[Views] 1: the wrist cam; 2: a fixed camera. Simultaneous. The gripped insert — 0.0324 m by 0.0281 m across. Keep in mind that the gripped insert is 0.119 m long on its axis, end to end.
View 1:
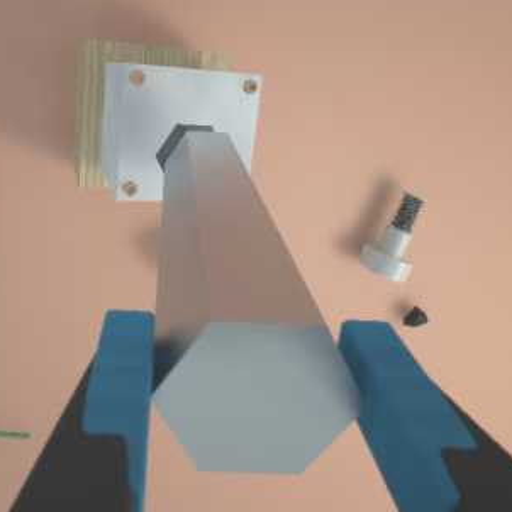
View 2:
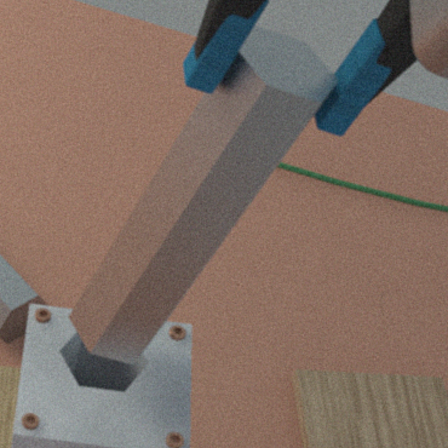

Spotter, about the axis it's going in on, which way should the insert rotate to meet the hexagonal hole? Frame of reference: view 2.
Clockwise
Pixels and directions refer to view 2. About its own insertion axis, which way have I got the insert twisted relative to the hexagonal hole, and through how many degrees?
Counterclockwise, through 3.1 degrees.
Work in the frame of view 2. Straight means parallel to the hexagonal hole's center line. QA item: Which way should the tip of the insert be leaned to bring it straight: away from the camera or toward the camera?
The tip should be leaned 7.6° away from the camera.
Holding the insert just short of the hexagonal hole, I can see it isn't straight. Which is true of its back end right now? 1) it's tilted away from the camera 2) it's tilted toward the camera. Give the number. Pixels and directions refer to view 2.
1
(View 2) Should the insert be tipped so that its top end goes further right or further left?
left
